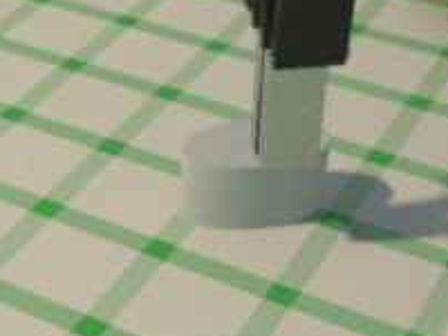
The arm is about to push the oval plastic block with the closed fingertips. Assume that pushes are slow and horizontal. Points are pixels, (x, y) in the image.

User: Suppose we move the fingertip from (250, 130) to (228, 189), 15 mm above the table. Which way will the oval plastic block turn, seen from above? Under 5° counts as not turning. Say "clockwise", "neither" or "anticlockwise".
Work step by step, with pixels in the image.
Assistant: In the image, it goes mostly down.
The center of mass is at (253, 173).
The push's line passes left of the center of mass.
Pushing down, left of the center of mass, turns it counterclockwise.
Answer: anticlockwise
